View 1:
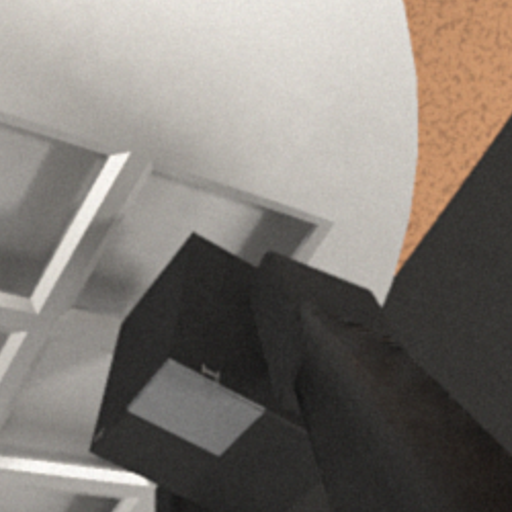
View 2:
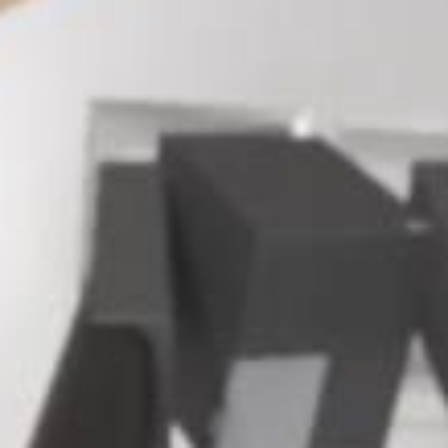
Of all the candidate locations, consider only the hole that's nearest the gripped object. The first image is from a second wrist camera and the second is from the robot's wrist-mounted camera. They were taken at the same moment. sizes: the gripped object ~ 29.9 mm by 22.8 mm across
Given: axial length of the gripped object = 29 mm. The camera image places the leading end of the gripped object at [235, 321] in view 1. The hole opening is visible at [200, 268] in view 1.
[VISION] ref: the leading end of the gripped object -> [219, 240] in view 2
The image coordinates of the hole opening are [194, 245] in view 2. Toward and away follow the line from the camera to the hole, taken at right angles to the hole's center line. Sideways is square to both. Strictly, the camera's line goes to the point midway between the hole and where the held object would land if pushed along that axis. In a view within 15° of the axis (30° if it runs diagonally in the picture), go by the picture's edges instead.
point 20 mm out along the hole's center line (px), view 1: [245, 346]
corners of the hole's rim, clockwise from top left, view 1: [154, 173], [321, 228], [237, 348], [72, 311]
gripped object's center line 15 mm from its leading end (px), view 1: [227, 386]
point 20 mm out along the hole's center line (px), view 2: [232, 250]
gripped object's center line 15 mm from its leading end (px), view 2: [271, 295]
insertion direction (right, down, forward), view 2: [-0.19, 0.05, 0.98]
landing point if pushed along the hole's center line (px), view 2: [194, 237]
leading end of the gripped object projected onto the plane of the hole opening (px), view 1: [205, 270]
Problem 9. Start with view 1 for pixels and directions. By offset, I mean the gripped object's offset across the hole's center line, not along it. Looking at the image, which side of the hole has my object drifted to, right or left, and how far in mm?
Right, 0.6 mm
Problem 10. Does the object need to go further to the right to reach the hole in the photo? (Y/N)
N
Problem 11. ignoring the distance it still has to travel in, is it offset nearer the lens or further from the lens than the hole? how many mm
further from the lens, 0.9 mm
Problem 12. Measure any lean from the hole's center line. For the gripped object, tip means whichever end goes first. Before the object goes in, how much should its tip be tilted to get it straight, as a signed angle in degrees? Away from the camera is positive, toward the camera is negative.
-14°
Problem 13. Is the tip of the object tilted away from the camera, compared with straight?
Yes
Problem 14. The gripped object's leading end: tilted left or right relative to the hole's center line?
right
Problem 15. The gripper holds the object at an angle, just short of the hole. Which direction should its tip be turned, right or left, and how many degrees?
Left, 23 degrees
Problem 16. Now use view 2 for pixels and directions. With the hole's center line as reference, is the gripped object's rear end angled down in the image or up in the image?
down
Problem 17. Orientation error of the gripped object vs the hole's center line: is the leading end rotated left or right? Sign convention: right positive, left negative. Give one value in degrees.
-11
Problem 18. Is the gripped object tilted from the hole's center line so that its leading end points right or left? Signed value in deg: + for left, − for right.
11
